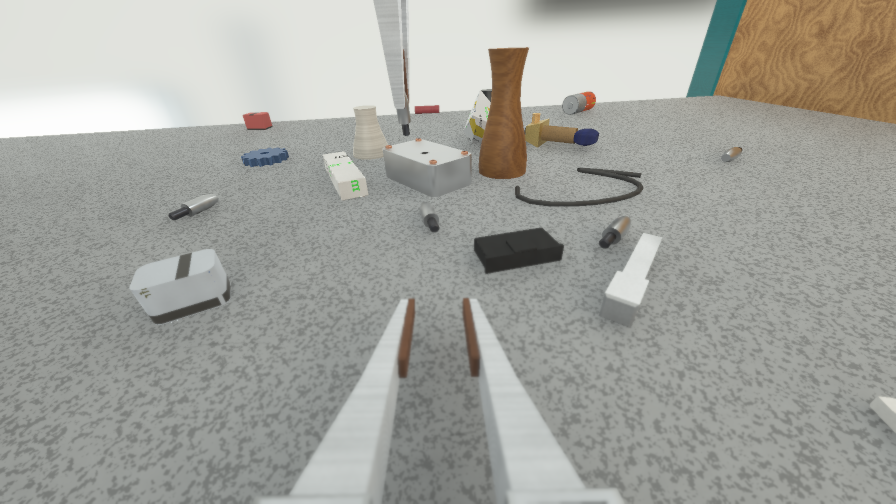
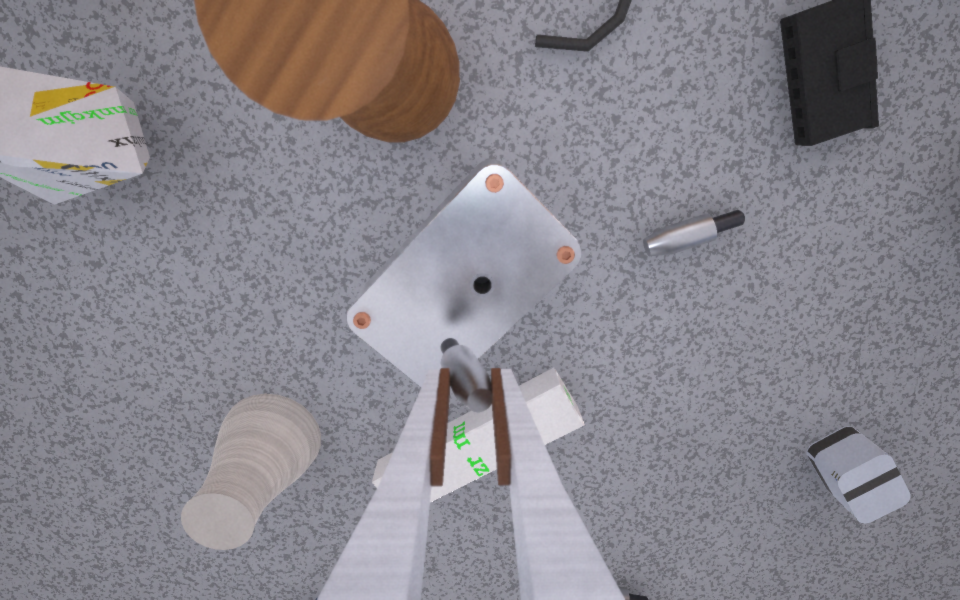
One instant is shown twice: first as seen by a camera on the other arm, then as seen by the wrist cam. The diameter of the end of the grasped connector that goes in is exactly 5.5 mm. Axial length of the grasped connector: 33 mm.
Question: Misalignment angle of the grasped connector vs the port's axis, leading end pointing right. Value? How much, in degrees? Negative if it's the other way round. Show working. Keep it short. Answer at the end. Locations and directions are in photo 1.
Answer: Leading end at (406, 135)
20 mm back along its center line: (402, 109)
If it were straight, that would be at (403, 107)
The difference has a component of 1.0 px left
At about 1.35 px/mm, that's 1.0 / 1.35 = 0.7 mm
Its rear end leans asin(0.7 / 20) = 2° that way, so its leading end points right
Answer: 2
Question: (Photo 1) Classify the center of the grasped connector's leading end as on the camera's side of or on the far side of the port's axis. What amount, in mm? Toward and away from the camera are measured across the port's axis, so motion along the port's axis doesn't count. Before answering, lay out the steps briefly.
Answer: Photo 1: leading end at (406, 135), port at (424, 152)
Photo 2: leading end at (449, 345), port at (482, 285)
Let g be the gap along the axis, d the offset away from photo 1's camera, and s the offset to the right in photo 1
s ≈ -12.9 mm
In photo 1 it looks 14.3 mm out along the axis: 0.96 g + 0.27 d + 0.01 s = 14.3
In photo 2 it looks -11.3 mm across the axis (right is positive): -0.99 d - 0.12 s = -11.3
Solving: g = 11.4 mm, d = 13.0 mm
Answer: 13.0 mm to the far side
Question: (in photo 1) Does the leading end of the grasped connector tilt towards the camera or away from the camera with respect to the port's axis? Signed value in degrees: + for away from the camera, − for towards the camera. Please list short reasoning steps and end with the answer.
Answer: If it were straight, the grasped connector would be seen about 77° from end-on
It's seen about 63° from end-on
Its rear end leans 77 - 63 = 14° towards the camera, so its leading end points away from the camera
Answer: 14
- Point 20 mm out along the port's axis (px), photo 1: (422, 125)
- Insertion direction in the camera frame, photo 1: [0.04, 0.84, 0.54]
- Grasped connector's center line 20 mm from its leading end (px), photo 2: (466, 375)
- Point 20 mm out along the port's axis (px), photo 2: (484, 307)
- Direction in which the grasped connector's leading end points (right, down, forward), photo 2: [-0.29, -0.31, 0.91]
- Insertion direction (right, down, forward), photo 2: [-0.03, -0.33, 0.94]
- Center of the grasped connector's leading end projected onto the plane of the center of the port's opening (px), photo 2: (450, 330)
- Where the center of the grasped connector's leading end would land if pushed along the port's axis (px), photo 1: (408, 149)
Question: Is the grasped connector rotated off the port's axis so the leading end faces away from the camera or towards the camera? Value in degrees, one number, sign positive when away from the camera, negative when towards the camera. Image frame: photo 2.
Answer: 1
